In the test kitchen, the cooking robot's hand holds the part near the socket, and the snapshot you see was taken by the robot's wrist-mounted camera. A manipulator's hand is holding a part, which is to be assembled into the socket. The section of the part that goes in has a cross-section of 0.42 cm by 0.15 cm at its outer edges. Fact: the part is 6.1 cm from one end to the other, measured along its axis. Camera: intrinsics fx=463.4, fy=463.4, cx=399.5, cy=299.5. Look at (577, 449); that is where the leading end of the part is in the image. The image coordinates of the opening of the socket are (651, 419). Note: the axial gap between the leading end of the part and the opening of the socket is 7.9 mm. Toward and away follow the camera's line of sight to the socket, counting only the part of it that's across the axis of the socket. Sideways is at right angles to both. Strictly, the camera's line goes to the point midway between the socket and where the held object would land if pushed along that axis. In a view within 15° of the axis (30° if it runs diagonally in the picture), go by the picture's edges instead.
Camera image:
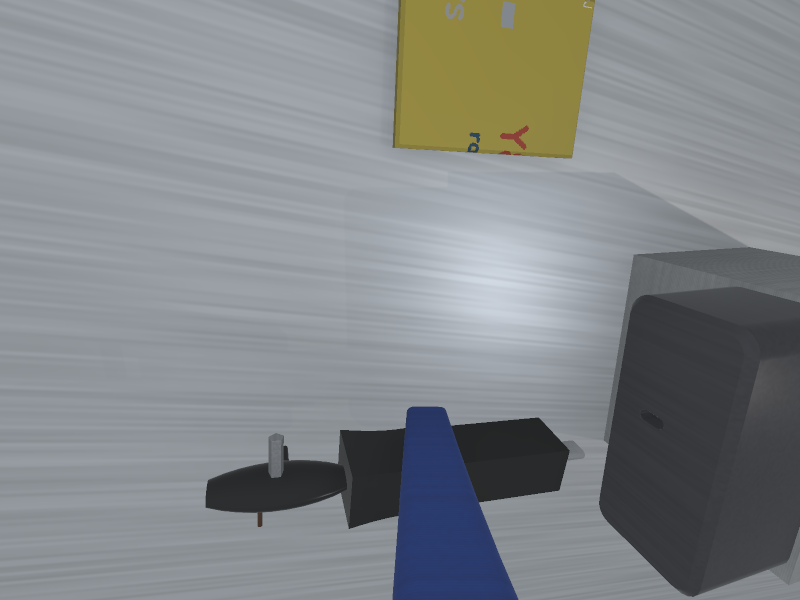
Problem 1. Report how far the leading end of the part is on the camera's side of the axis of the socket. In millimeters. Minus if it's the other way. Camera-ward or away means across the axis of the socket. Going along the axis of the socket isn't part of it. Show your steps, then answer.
Tip at (577, 449), socket at (651, 419)
Gap along the axis ≈ 7.9 mm
Pushed straight in, it lands at (613, 441)
Its miss has a component of 43.2 px farther from the camera
Scale that way ≈ 4.05 px/mm
Offset = 43.2 / 4.05 = 10.7 mm
Answer: -10.7
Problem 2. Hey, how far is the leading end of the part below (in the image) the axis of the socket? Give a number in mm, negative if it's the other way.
2.3
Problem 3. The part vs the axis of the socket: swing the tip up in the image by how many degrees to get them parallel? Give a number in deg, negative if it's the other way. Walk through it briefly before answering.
Tip at (577, 449)
50 mm back along its center line: (290, 483)
If it were straight, that would be at (291, 510)
The difference has a component of 26.5 px up in the image
At about 7.31 px/mm, that's 26.5 / 7.31 = 3.6 mm
Its tail end leans asin(3.6 / 50) = 4° that way, so its tip points down in the image
Answer: 4
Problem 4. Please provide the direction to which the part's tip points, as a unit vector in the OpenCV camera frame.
[0.96, -0.01, 0.29]
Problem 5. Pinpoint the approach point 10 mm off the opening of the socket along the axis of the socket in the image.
(601, 429)
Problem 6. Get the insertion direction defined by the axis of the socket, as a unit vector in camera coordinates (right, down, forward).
[0.95, -0.08, 0.30]
